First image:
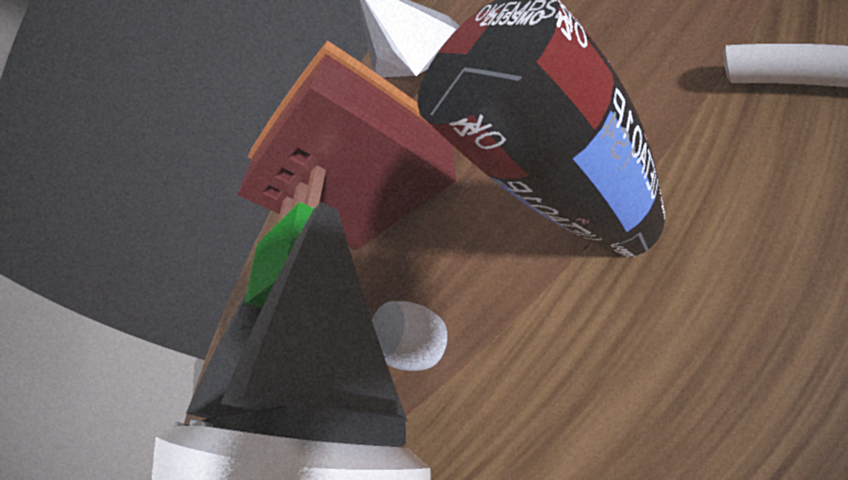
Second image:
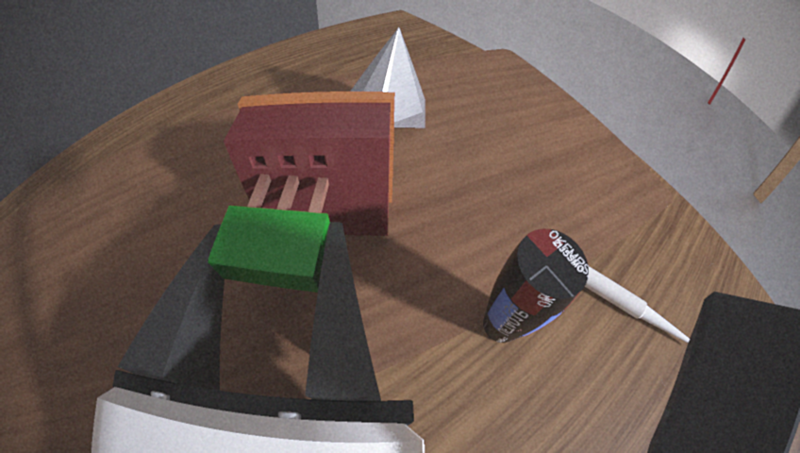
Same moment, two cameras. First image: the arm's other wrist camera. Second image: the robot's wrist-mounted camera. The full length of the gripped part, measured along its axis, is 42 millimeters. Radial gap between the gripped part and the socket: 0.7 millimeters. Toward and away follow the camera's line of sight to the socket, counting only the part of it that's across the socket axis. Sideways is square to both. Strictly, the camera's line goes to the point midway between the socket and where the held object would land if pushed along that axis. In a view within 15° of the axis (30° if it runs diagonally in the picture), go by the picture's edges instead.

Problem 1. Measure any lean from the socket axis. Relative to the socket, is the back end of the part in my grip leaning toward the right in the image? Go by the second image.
No

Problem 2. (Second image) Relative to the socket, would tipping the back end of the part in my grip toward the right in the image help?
Yes

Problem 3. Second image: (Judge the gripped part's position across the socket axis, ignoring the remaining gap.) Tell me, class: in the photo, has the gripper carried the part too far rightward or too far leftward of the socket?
It has carried it too far rightward.

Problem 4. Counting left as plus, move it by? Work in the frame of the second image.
4.3 mm

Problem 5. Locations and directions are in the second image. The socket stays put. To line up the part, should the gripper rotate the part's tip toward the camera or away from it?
Rotate the tip 4.1° away from the camera.

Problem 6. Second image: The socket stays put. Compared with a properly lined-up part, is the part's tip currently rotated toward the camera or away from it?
The tip is rotated 4.1° toward the camera.

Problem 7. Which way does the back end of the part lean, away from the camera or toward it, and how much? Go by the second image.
Away from the camera, 4.1 degrees.

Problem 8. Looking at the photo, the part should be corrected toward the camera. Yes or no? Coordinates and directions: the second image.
Yes
